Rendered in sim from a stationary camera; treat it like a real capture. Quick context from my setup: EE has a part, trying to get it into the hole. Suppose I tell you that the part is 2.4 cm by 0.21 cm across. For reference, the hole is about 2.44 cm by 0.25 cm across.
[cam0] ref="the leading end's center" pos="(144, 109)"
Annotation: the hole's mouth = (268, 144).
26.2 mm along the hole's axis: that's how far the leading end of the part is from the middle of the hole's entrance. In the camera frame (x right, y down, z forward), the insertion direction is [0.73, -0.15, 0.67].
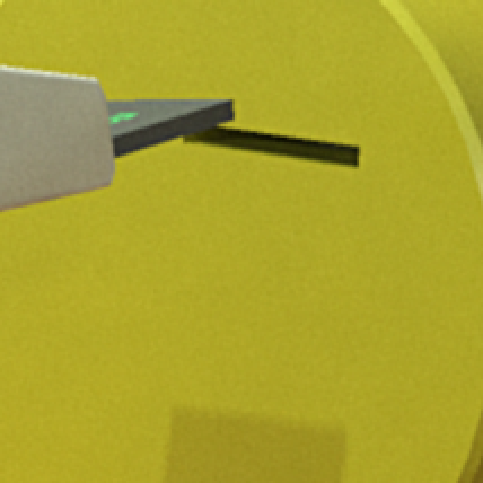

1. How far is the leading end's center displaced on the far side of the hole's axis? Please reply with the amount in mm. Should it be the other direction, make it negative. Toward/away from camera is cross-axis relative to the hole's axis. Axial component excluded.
-4.4
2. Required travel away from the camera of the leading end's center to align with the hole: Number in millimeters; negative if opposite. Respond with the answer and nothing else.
4.4
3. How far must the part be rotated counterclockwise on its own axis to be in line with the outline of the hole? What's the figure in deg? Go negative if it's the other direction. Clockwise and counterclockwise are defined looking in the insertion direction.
-7
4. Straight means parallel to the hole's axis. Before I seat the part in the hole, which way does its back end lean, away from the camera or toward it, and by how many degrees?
Away from the camera, by 2 degrees.
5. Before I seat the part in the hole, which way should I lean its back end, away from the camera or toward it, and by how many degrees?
Toward the camera, by 2 degrees.
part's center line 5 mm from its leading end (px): (111, 119)
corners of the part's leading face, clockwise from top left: (57, 100), (234, 98), (236, 119), (60, 119)
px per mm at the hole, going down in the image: 9.1
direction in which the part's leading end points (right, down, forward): [0.73, -0.30, 0.62]
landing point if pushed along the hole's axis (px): (299, 100)
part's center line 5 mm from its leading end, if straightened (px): (112, 111)
